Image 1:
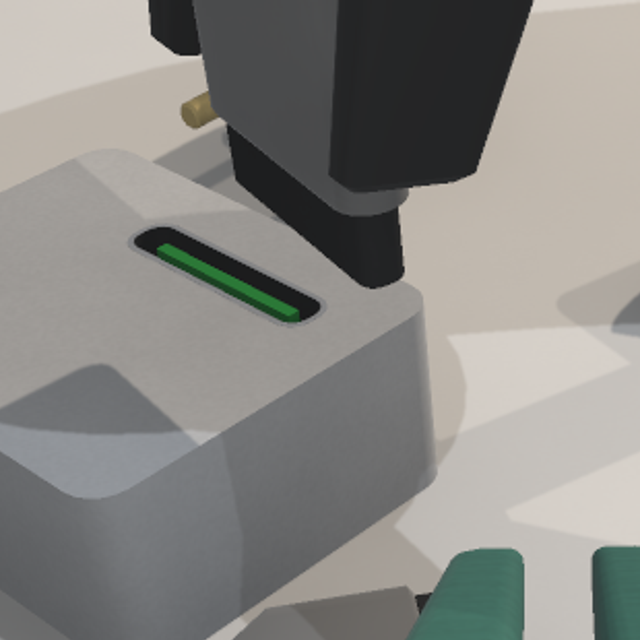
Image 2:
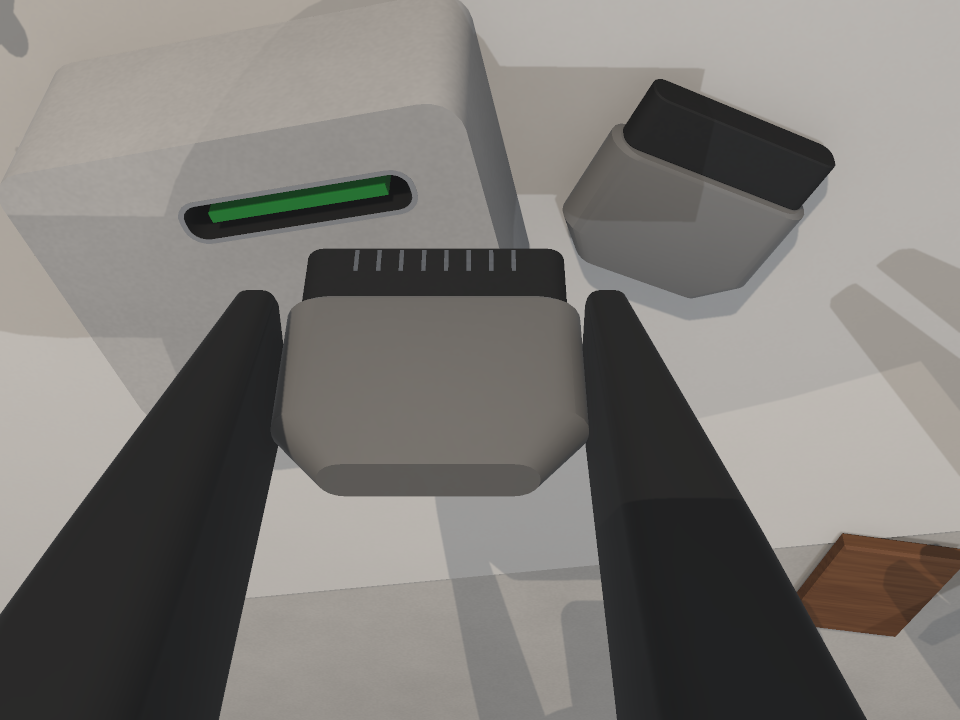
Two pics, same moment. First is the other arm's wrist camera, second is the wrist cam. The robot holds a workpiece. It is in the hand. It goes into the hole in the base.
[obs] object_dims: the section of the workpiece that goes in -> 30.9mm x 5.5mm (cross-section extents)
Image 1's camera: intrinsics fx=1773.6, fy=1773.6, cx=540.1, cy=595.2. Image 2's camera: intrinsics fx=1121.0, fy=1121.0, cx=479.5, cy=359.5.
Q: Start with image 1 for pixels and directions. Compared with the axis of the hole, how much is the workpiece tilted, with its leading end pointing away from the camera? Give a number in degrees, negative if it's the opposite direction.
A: 1.9
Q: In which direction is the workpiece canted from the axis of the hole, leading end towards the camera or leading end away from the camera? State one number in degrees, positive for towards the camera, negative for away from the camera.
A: -1.9
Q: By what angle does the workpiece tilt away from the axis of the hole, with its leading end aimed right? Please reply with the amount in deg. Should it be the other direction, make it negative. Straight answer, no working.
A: 0.6
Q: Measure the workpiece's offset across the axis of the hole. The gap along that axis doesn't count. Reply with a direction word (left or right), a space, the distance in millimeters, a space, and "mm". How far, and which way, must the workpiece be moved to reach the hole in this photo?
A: left 11.4 mm
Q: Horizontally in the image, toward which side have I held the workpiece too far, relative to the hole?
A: The right.
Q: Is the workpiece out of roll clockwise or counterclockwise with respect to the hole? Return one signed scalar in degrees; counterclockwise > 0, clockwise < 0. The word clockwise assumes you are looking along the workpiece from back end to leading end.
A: -12.6
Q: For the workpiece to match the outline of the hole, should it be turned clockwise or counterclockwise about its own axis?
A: counterclockwise
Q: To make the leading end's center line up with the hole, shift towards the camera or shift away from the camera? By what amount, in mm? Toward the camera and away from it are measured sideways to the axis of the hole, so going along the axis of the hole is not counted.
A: away, 16.0 mm
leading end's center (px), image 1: [316, 224]
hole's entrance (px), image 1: [224, 273]
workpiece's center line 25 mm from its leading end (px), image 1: [288, 12]
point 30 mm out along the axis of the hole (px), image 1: [185, 40]
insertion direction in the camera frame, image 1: [0.03, 0.74, 0.67]
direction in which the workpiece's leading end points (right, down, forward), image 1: [0.03, 0.72, 0.69]
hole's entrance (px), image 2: [296, 208]
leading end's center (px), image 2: [436, 263]
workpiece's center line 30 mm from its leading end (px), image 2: [428, 466]
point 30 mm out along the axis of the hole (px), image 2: [261, 378]
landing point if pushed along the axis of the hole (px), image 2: [441, 189]
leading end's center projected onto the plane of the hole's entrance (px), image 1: [330, 331]
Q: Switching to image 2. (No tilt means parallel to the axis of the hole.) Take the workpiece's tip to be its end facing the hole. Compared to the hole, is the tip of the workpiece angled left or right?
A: Left.
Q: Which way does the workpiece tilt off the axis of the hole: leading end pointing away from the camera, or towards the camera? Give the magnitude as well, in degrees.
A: towards, 1.0°
